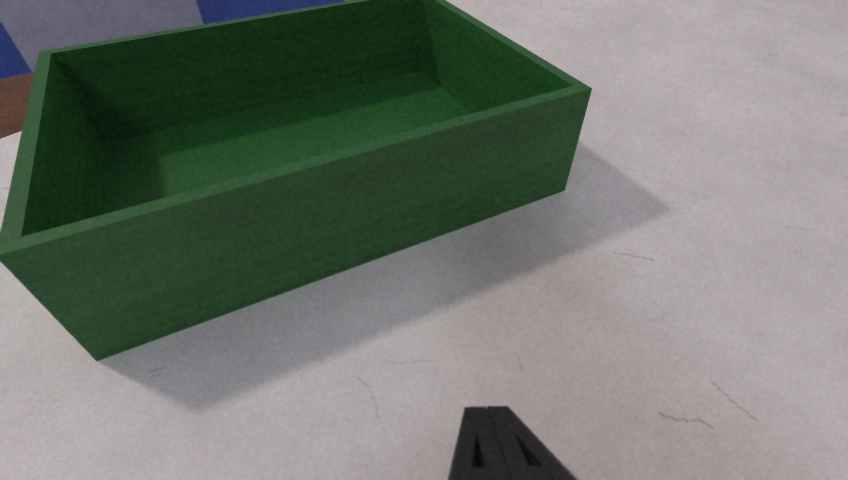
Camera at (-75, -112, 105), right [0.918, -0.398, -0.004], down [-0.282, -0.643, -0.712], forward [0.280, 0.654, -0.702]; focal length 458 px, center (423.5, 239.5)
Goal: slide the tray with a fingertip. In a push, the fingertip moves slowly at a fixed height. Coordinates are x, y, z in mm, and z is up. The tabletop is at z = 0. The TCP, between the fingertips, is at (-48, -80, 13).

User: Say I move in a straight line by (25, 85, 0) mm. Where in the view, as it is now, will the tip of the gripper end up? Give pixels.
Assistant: (428, 169)

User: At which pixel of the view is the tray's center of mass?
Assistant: (310, 138)

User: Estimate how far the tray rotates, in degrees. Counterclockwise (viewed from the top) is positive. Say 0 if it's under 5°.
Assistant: 12
